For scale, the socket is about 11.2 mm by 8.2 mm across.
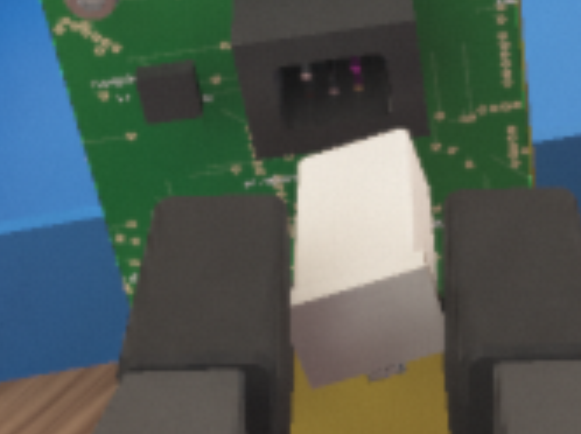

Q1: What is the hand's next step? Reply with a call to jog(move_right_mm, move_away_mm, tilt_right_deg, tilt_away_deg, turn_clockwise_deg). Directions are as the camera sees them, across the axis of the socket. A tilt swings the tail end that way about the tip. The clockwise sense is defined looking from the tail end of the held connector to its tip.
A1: jog(-2.3, -1.5, 3, 11, 11)
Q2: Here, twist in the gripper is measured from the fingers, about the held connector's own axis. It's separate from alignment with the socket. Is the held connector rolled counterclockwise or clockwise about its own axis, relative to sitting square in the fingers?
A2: Counterclockwise
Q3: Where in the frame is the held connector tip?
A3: [364, 175]
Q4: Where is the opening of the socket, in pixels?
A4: [333, 92]
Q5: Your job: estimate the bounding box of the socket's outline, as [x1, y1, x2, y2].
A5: [271, 52, 393, 131]
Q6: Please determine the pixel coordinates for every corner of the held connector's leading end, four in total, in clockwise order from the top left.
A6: [297, 158], [405, 125], [430, 192], [324, 224]
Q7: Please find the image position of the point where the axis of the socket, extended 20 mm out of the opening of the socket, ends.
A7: [344, 247]
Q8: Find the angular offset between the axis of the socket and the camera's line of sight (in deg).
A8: 41°
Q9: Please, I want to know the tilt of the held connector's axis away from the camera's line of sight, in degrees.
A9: 34°
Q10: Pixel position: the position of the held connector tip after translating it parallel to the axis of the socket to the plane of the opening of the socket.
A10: [357, 101]
